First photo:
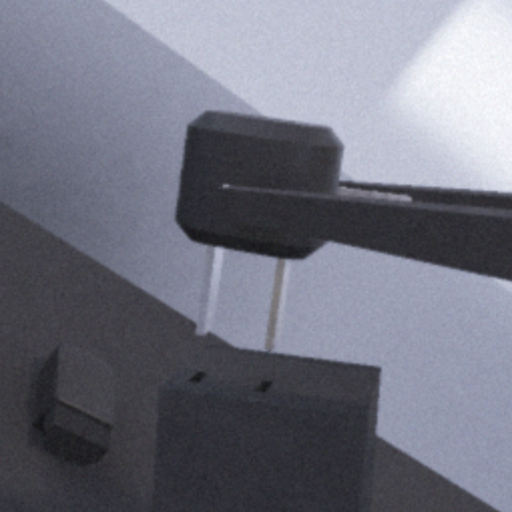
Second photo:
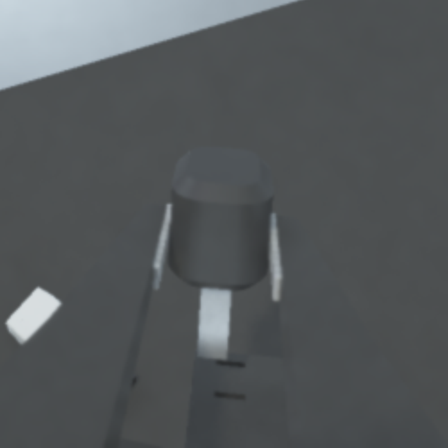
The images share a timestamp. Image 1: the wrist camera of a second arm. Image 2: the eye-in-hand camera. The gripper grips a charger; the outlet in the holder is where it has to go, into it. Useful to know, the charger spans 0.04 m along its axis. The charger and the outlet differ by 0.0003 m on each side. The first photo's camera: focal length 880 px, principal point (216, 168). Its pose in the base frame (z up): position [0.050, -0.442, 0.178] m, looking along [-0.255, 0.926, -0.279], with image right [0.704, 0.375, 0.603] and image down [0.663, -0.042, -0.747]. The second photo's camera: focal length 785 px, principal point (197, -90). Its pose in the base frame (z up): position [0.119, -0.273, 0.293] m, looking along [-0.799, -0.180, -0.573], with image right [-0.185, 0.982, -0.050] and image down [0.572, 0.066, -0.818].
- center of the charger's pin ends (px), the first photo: (237, 339)
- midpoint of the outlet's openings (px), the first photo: (230, 381)
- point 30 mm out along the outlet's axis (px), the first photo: (241, 222)
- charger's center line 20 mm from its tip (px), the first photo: (252, 231)
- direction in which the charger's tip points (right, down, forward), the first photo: [-0.13, 0.99, 0.10]
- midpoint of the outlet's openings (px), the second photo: (230, 379)
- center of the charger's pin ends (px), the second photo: (213, 339)
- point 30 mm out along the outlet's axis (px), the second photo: (239, 245)
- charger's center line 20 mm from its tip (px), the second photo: (218, 253)
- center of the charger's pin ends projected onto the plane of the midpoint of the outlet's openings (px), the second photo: (210, 381)
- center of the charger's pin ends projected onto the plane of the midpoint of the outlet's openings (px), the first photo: (234, 389)
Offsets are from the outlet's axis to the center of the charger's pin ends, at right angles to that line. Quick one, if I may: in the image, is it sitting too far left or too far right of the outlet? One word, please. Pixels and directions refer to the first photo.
right
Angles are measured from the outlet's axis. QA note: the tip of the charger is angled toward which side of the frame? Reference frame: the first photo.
Left
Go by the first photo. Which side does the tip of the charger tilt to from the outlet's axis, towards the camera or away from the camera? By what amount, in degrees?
1° away
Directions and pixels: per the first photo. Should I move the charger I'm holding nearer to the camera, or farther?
I should move it farther.
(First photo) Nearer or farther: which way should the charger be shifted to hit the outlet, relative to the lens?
Farther
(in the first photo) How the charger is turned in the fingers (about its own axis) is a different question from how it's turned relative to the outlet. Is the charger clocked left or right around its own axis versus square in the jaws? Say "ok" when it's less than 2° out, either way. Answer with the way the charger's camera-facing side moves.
ok
